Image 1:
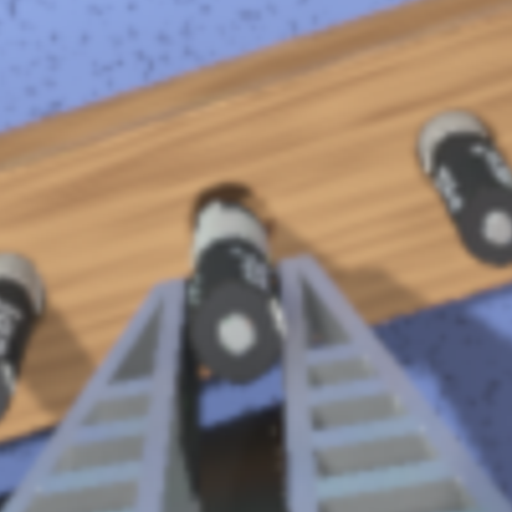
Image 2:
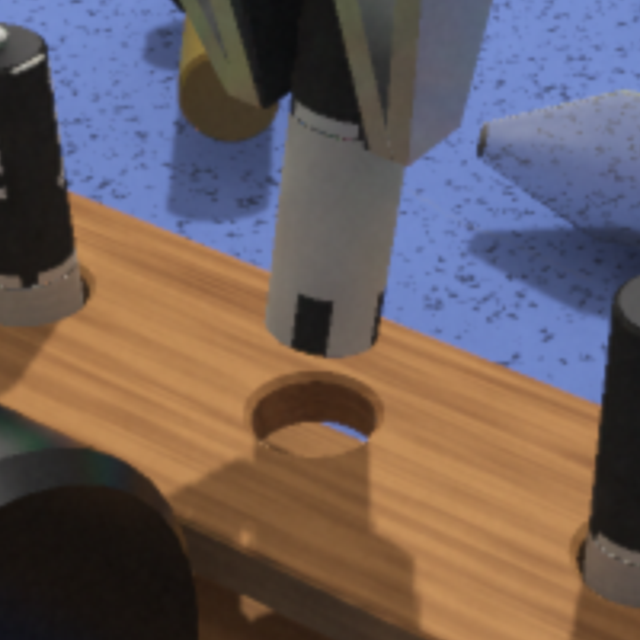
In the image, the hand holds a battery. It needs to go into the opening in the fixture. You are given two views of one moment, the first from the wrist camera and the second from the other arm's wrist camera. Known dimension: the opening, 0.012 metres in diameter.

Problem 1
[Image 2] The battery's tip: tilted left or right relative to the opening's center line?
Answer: left
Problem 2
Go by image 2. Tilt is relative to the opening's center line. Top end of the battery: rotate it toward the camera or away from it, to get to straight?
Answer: Toward
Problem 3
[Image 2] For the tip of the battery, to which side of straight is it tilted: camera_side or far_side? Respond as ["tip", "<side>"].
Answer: ["tip", "camera_side"]
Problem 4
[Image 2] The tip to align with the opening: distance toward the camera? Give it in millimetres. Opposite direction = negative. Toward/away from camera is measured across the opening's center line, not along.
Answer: 1.0
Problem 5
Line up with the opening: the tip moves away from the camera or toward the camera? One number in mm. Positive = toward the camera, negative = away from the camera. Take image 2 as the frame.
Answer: 1.0
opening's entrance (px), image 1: (231, 226)
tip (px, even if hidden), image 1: (229, 240)
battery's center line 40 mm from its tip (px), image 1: (236, 321)
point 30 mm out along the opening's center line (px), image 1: (234, 322)
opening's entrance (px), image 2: (313, 412)
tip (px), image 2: (321, 331)
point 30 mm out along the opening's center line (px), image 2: (303, 125)
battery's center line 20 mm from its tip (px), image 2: (349, 127)
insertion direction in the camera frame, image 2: [-0.05, 0.72, 0.69]
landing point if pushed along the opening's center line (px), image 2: (323, 406)
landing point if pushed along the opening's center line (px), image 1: (229, 216)
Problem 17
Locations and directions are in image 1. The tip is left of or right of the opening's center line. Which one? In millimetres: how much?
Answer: left, 0.3 mm
